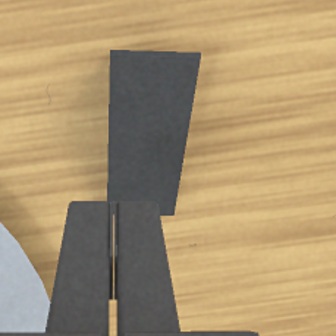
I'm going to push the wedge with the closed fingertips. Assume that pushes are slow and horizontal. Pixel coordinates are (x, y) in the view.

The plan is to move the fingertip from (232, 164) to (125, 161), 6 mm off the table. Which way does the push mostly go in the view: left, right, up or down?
left

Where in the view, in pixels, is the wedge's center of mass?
(146, 118)

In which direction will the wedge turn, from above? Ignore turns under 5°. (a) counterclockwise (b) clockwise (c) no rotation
b
